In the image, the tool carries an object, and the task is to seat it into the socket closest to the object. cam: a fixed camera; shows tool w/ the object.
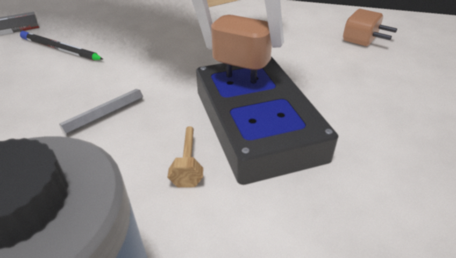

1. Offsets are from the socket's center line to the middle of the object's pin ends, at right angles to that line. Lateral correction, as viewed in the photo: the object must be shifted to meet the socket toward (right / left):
Right

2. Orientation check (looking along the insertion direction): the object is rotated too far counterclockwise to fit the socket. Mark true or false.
False
